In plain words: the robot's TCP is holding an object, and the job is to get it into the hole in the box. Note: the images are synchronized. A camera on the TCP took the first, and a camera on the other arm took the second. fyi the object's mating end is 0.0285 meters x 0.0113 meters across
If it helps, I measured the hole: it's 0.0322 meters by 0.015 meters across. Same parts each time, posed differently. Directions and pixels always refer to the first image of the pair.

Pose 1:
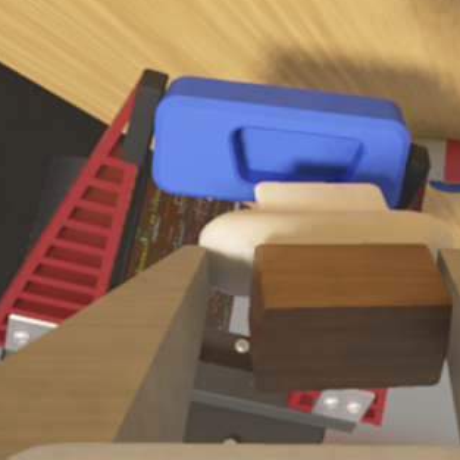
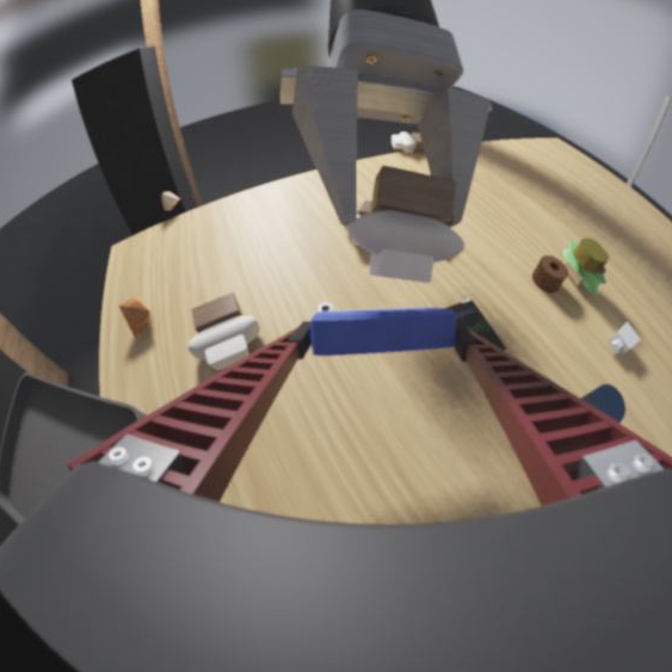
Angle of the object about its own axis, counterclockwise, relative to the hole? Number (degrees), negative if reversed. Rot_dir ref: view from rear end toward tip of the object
1
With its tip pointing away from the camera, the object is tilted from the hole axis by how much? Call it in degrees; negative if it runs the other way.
-4
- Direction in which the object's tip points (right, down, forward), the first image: [-0.16, -0.43, 0.89]

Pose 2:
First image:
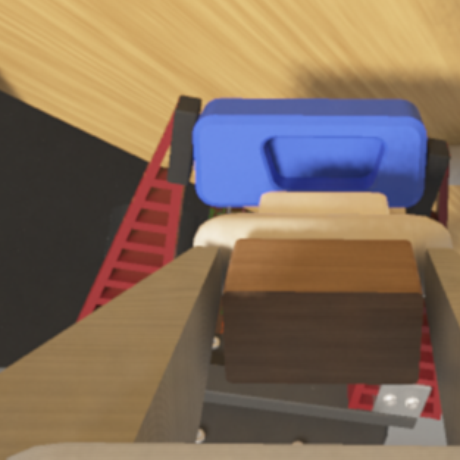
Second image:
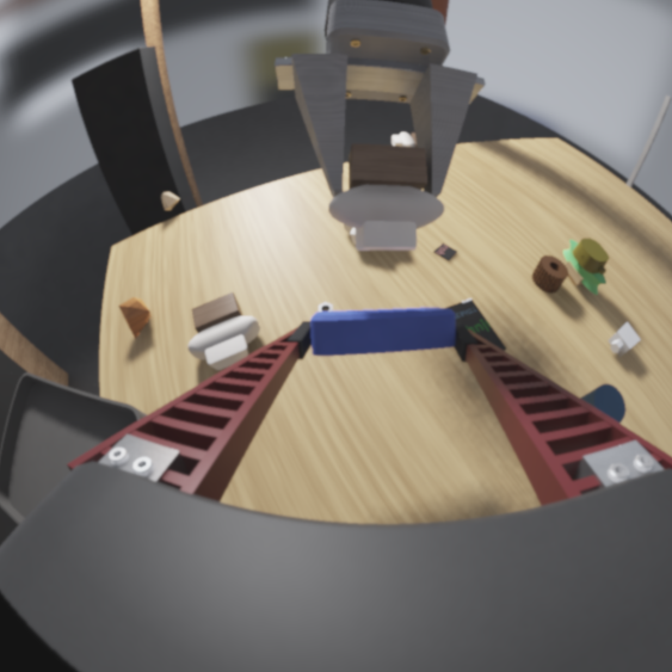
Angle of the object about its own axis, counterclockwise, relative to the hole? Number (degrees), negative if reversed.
0
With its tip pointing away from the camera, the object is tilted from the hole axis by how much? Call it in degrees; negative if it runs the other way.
0
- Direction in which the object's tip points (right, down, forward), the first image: [0.00, -0.33, 0.94]

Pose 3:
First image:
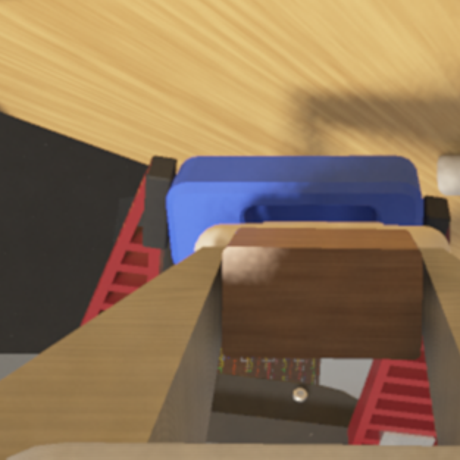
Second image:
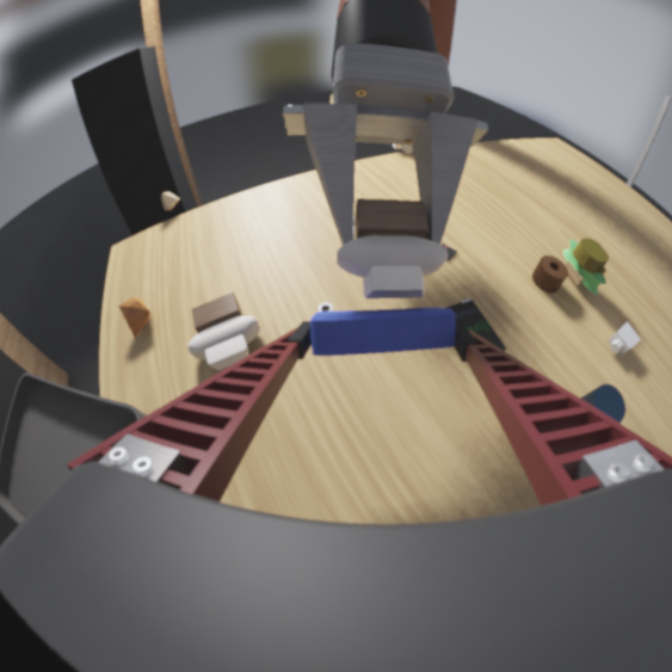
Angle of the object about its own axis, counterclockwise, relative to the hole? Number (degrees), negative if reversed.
-1
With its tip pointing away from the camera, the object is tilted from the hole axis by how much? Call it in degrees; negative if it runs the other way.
21
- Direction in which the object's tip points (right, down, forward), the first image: [0.00, -0.03, 1.00]

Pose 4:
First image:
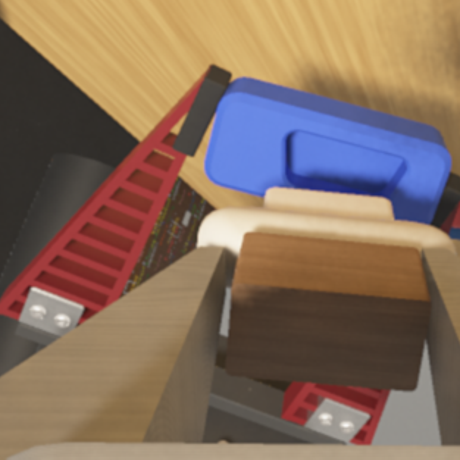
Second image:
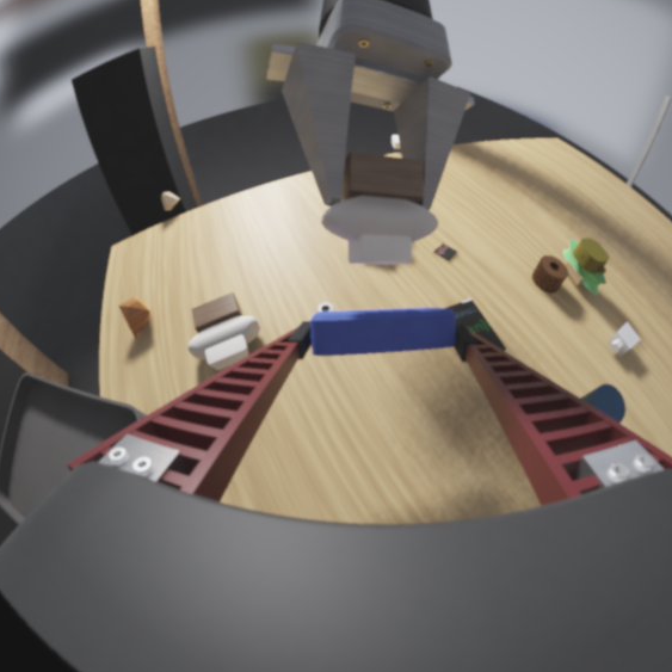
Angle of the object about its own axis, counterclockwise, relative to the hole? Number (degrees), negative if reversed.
9
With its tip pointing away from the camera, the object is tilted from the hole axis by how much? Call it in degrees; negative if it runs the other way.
0
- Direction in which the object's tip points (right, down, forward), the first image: [0.00, -0.33, 0.94]

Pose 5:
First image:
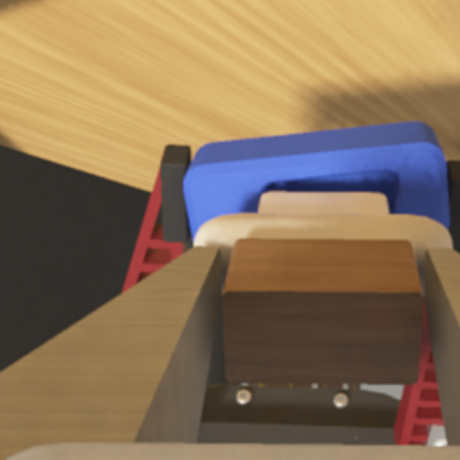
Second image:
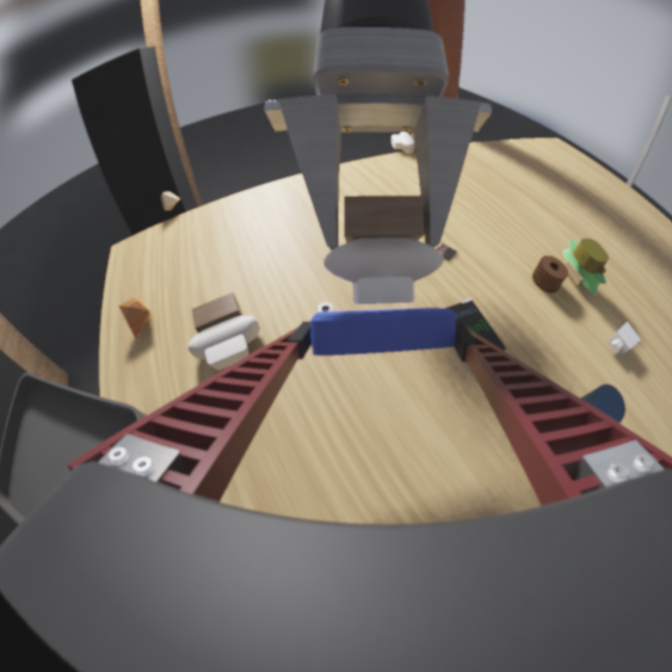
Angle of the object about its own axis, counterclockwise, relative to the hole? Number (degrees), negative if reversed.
-7
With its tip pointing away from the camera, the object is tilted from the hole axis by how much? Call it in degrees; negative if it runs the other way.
0
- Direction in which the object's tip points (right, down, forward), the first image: [0.00, -0.33, 0.94]
